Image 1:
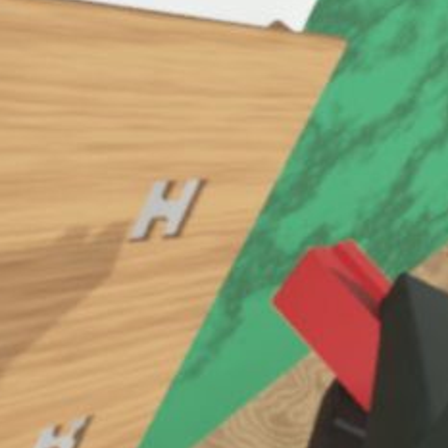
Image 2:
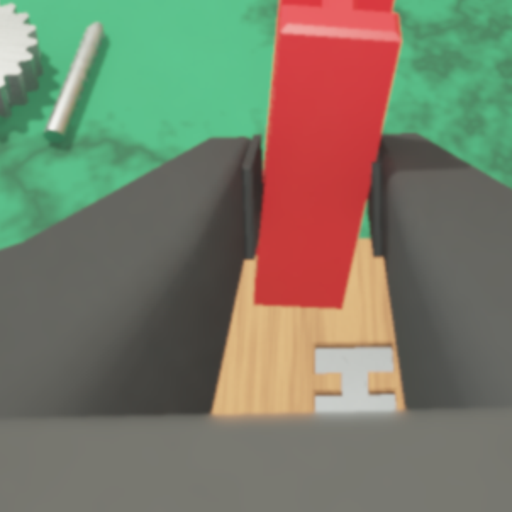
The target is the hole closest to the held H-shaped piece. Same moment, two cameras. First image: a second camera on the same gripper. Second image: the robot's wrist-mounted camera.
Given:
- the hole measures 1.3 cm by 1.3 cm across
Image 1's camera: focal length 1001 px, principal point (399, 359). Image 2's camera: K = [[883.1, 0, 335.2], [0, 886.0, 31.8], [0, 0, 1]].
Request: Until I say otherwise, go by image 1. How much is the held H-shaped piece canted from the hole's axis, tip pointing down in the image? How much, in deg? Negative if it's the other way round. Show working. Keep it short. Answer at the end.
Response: Tip at (309, 268)
10 mm back along its center line: (348, 311)
If it were straight, that would be at (351, 306)
The difference has a component of 5.5 px down in the image
At about 6.06 px/mm, that's 5.5 / 6.06 = 0.9 mm
Its tail end leans asin(0.9 / 10) = 5° that way, so its tip points up in the image
Final answer: -5

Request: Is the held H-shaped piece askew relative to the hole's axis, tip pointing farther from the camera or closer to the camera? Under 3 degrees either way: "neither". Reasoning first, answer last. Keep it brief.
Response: Tip at (309, 268)
10 mm back along its center line: (348, 311)
If it were straight, that would be at (351, 306)
The difference has a component of 2.1 px farther from the camera
At about 2.15 px/mm, that's 2.1 / 2.15 = 1.0 mm
Its tail end leans asin(1.0 / 10) = 6° that way, so its tip points closer to the camera
Final answer: closer
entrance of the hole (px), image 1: (168, 212)
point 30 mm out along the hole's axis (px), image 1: (285, 319)
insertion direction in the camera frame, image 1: [-0.71, -0.64, 0.28]
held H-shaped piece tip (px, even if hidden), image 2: (298, 271)
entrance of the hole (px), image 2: (354, 381)
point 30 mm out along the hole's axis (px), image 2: (355, 284)
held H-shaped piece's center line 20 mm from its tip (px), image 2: (311, 183)
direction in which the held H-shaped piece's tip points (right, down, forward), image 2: [-0.12, 0.75, 0.66]
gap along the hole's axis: 27.3 mm
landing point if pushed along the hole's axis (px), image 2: (304, 359)
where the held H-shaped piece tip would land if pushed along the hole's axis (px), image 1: (202, 172)

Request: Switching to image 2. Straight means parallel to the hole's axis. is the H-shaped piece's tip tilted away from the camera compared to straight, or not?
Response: no
